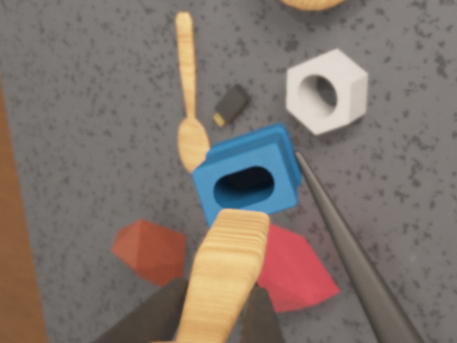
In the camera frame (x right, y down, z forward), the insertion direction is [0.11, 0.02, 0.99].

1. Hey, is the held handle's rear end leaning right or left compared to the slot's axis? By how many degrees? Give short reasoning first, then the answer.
Leading end at x=245, y=216
50 mm back along its center line: x=219, y=288
If it were straight, that would be at x=219, y=288
The difference has a component of 0.0 px left
At about 6.57 px/mm, that's 0.0 / 6.57 = 0.0 mm
Its rear end leans asin(0.0 / 50) = 0° that way
Answer: 0 degrees
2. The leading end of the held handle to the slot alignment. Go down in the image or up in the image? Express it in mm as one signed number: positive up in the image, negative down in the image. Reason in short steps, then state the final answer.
Leading end at x=245, y=216, slot at x=243, y=188
Gap along the axis ≈ 29.9 mm
Pushed straight in, it lands at x=253, y=192
Its miss has a component of 4.2 px down in the image
Scale that way ≈ 3.64 px/mm
Offset = 4.2 / 3.64 = 1.2 mm
Answer: 1.2
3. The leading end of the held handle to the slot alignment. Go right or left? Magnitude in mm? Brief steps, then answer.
Leading end at x=245, y=216, slot at x=243, y=188
Gap along the axis ≈ 29.9 mm
Pushed straight in, it lands at x=253, y=192
Its miss has a component of 9.7 px right
Scale that way ≈ 3.62 px/mm
Offset = 9.7 / 3.62 = 2.7 mm
Answer: left, 2.7 mm
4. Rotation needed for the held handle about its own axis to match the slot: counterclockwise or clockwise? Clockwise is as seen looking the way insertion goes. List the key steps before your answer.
Across its leading end, its midline runs from x=229, y=214 to x=260, y=217
Matched to the slot, that would run from x=230, y=220 to x=259, y=211
So it's rolled about 23° clockwise
Answer: counterclockwise
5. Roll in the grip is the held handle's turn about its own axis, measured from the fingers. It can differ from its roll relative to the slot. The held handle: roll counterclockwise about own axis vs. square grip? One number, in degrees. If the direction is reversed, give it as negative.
0
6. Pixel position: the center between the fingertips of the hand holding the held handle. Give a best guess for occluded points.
x=219, y=295
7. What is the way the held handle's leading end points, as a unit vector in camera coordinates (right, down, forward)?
[0.11, 0.02, 0.99]
